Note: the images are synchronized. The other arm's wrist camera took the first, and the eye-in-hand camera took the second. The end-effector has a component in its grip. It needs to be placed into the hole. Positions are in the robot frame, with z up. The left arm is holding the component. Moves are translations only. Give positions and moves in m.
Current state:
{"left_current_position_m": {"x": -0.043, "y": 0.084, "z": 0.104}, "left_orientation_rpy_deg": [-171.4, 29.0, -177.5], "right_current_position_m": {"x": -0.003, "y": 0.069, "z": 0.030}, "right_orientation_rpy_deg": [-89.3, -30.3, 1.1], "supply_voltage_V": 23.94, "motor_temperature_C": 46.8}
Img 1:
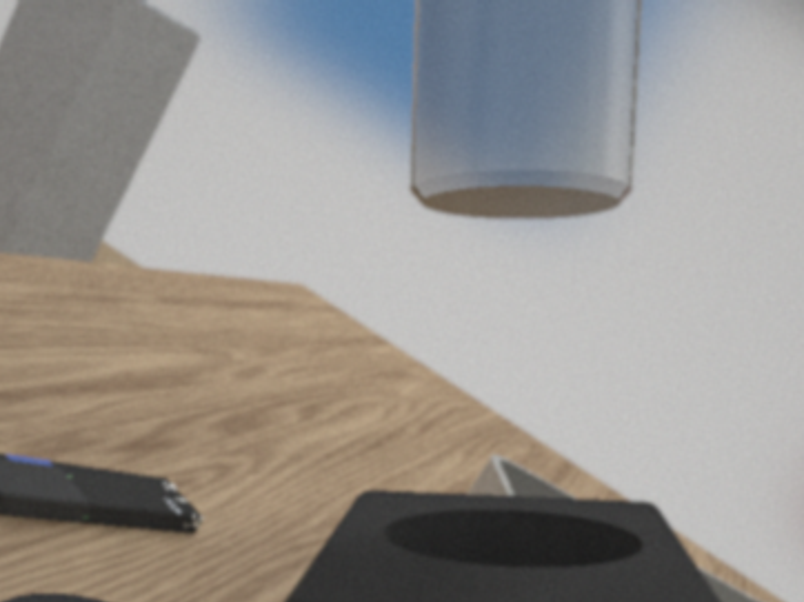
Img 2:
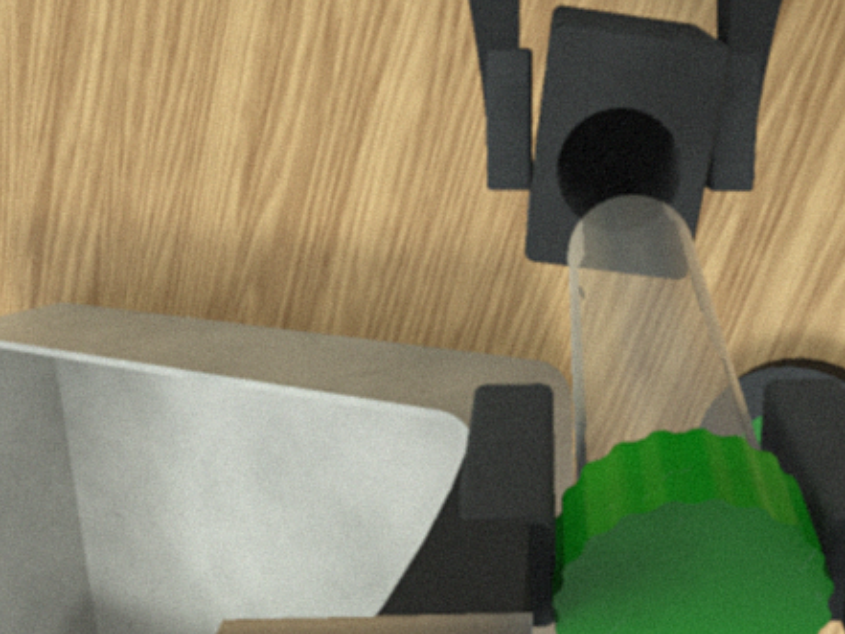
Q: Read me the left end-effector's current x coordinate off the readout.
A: -0.043
